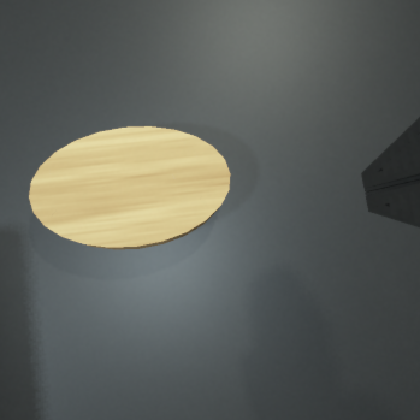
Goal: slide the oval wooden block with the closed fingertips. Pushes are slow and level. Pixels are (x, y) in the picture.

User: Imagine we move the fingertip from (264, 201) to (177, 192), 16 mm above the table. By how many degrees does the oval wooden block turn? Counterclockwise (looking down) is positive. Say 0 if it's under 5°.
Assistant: 0
